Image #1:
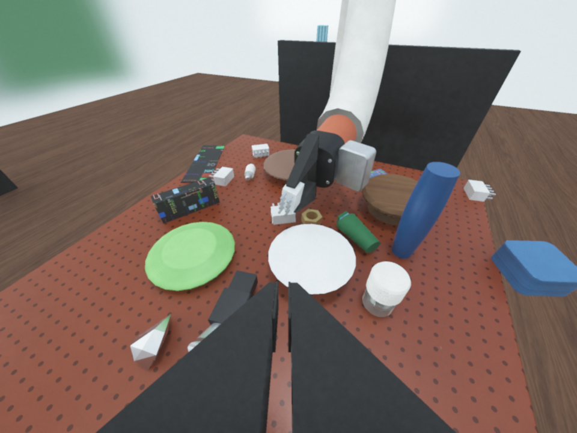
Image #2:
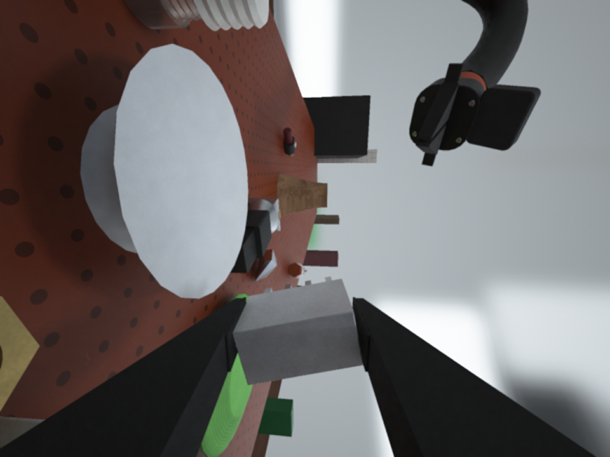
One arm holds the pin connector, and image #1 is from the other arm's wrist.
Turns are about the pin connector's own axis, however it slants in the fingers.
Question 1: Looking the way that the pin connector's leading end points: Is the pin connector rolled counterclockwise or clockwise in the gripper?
Counterclockwise
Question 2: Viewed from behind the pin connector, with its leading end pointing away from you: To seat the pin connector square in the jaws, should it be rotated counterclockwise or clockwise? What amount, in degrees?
Clockwise, 12 degrees
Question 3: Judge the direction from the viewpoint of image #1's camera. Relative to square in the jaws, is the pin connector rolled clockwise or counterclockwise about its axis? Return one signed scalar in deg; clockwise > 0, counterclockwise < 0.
+12
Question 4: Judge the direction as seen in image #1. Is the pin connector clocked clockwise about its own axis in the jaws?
Yes
